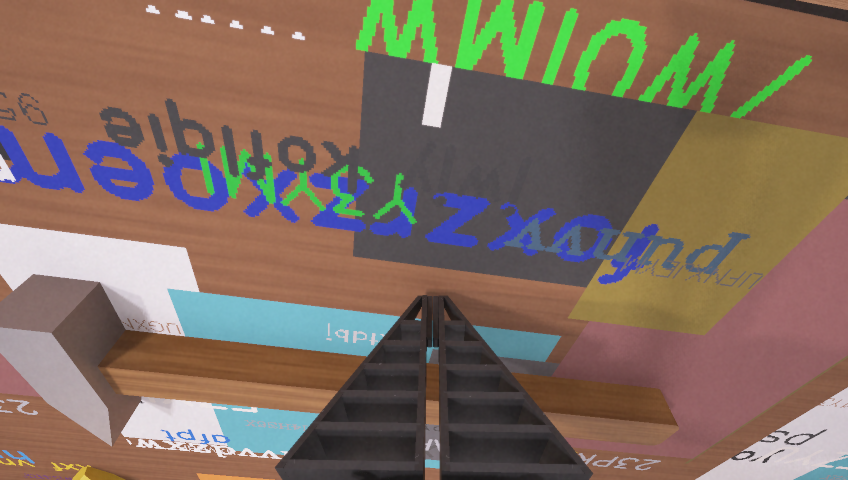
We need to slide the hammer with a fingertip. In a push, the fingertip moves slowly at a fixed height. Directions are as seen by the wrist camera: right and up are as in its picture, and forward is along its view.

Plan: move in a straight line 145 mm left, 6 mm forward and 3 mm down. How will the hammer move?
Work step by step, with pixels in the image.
The push goes from (432, 300) to (26, 304).
In the image, it goes mostly left.
The center of mass is at (136, 365). Projected to the push's height, it's at (146, 351).
The push's line passes above the center of mass.
Pushing left, above the center of mass, turns it counterclockwise.
Answer: It slides, and turns counterclockwise by about 40° (seen from above).
